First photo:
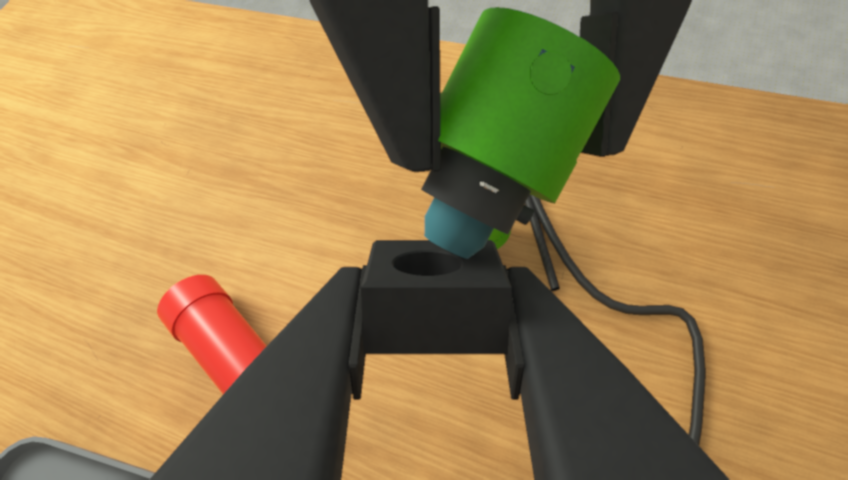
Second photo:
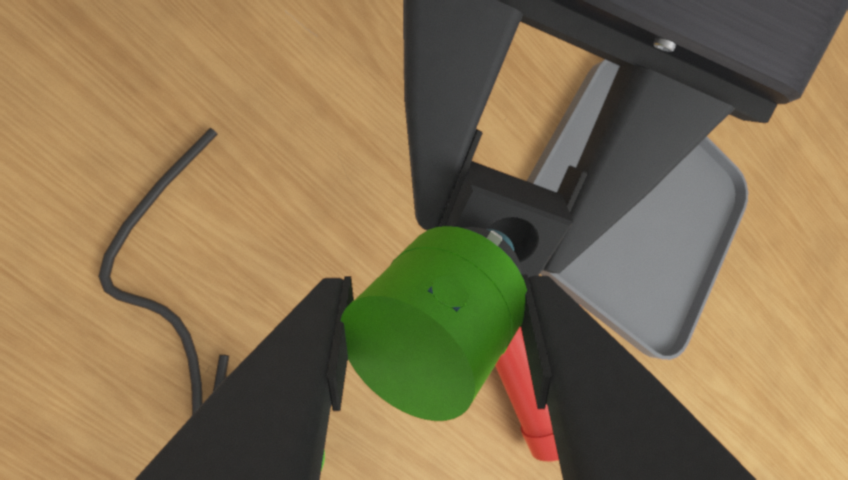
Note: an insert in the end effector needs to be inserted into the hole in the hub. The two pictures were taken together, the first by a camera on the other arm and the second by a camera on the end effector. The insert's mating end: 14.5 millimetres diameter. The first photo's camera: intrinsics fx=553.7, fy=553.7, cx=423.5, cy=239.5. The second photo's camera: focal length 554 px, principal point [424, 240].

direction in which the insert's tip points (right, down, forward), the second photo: [0.49, -0.48, 0.73]
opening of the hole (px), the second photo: [509, 241]
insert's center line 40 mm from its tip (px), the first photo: [534, 77]
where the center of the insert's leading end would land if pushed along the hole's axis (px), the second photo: [493, 241]

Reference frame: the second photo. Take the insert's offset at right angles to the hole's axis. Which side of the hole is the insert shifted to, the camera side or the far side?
The camera side, 1.2 mm.
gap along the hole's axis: 2.9 mm
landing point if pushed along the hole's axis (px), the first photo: [446, 259]
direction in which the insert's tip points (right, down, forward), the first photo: [-0.45, 0.88, 0.11]

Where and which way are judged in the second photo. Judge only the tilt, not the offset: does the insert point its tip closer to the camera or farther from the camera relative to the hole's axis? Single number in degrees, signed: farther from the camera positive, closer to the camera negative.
+8

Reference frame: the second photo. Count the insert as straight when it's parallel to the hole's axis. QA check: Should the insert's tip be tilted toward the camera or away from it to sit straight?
The tip should be tilted 8° toward the camera.
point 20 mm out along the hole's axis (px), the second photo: [520, 288]
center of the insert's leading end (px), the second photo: [494, 247]
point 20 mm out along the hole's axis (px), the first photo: [427, 170]
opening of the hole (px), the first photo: [427, 262]
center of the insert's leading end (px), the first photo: [446, 246]

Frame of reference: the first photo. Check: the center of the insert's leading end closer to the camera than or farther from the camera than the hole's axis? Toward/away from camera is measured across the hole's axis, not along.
farther

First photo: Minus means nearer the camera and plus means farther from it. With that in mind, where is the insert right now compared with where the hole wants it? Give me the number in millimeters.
+1.6 mm
